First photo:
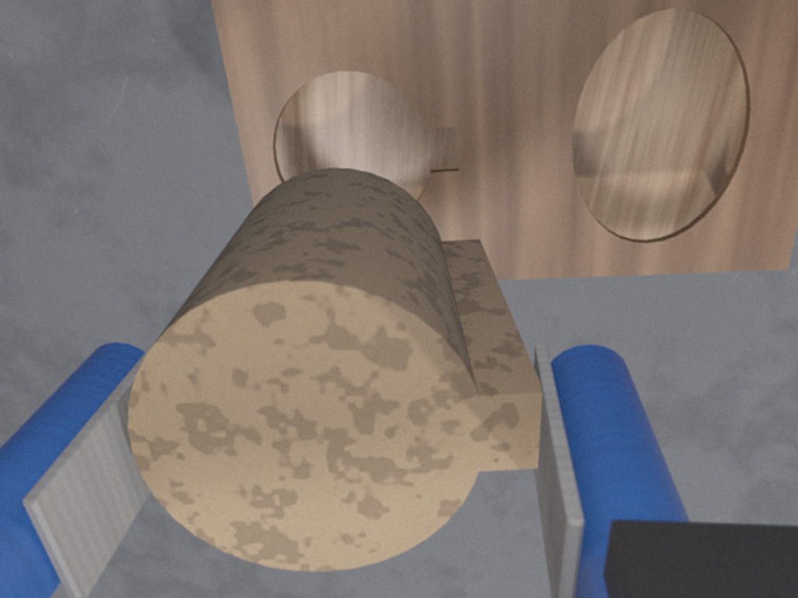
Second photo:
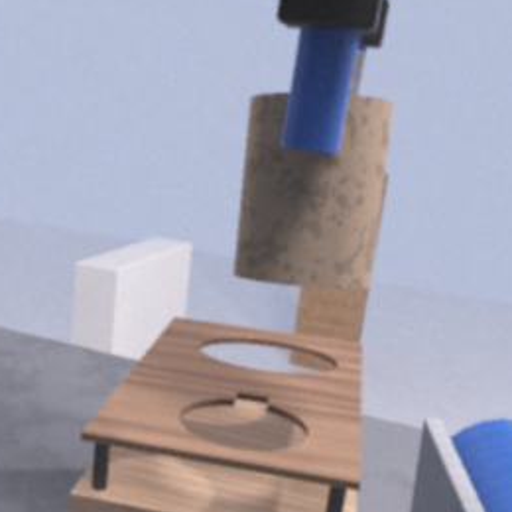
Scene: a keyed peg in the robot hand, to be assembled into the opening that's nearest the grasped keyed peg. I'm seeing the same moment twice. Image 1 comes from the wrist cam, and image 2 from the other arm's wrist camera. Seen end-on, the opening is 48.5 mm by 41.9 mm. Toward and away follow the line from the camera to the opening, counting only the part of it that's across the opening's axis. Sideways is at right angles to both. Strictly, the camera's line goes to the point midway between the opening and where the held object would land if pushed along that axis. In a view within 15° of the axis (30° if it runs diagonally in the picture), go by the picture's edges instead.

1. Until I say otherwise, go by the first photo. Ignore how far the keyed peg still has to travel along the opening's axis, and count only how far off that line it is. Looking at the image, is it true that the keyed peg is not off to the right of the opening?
No
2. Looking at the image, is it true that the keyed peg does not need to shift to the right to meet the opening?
Yes
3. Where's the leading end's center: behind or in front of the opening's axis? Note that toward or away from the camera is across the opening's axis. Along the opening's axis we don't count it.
Behind
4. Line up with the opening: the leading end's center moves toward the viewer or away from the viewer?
Toward
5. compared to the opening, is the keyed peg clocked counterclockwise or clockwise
clockwise
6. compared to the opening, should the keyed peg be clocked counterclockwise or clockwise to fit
counterclockwise
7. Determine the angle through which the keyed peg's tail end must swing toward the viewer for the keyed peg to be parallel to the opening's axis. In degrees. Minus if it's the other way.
-5.9
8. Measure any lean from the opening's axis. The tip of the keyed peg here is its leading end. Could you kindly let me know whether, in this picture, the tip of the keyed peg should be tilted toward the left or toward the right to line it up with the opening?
The tip should be tilted toward the right.
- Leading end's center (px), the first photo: (341, 272)
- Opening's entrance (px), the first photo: (351, 156)
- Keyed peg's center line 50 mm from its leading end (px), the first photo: (311, 425)
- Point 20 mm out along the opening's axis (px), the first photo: (336, 177)
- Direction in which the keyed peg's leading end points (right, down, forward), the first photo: [-0.01, -0.41, 0.91]
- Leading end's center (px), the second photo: (300, 279)
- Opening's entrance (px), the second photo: (243, 423)
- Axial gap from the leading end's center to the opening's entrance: 48.4 mm
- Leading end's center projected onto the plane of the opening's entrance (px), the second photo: (280, 423)
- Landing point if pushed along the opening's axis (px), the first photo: (376, 197)
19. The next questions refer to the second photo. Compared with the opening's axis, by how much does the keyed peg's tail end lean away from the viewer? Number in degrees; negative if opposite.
7.4
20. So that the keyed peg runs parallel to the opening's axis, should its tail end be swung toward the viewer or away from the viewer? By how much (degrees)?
Toward, 7.4 deg
